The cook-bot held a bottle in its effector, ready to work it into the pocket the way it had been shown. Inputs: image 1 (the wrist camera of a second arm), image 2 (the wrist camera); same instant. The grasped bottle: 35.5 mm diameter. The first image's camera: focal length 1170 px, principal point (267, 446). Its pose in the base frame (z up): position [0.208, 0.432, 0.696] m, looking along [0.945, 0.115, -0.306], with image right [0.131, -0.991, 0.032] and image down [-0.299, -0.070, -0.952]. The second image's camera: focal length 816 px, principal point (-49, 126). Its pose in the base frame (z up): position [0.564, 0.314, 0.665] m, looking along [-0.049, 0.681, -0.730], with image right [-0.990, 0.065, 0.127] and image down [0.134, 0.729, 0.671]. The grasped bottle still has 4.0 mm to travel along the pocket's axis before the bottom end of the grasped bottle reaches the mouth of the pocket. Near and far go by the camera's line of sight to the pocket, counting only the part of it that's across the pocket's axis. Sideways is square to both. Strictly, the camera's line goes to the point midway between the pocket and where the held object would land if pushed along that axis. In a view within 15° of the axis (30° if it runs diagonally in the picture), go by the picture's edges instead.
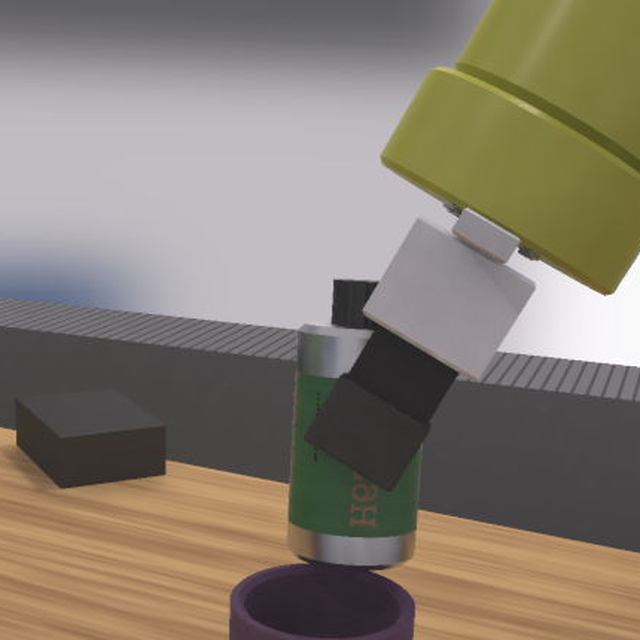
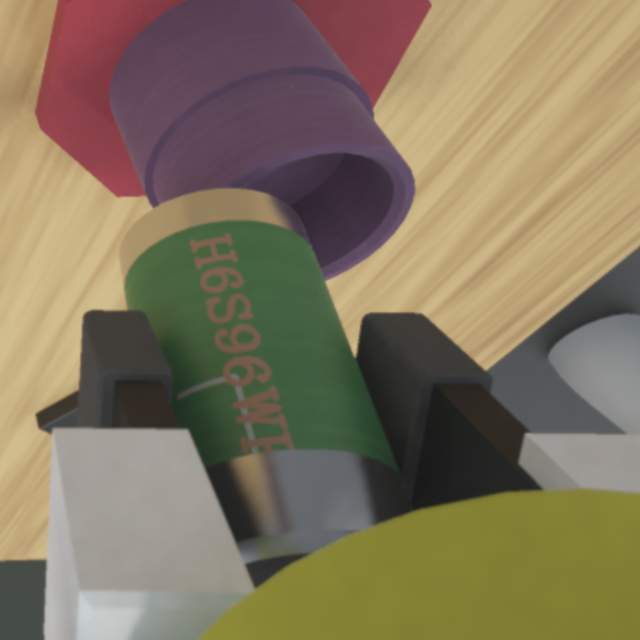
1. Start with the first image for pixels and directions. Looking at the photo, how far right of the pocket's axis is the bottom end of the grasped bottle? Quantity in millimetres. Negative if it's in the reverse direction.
6.7
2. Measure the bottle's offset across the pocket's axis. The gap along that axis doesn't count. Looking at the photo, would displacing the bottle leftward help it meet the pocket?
Yes
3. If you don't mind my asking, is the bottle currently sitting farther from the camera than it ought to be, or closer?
farther
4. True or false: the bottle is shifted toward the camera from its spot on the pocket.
False
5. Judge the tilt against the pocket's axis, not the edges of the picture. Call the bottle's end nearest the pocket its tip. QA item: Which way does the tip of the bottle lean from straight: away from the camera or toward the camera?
The tip leans 8° toward the camera.
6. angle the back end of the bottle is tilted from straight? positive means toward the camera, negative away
-8°
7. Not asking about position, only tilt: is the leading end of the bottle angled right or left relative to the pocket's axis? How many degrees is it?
0°
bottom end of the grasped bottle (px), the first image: (349, 555)
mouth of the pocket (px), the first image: (322, 599)
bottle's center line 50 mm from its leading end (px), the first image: (361, 375)
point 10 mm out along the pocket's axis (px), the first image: (324, 564)
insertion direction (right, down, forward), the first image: [-0.03, 0.95, 0.31]
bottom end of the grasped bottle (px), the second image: (207, 241)
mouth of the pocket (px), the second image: (298, 228)
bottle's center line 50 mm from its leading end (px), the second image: (277, 497)
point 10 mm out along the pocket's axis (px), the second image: (320, 266)
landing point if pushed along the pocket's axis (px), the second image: (200, 225)
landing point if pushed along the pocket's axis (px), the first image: (349, 568)
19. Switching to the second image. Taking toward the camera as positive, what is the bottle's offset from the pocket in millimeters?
14.6 mm
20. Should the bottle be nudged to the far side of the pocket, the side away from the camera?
Yes
